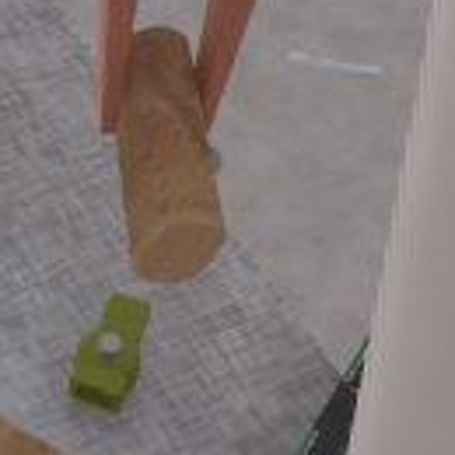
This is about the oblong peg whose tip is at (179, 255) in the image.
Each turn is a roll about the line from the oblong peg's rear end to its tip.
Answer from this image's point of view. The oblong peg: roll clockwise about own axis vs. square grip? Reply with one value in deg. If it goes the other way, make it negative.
11
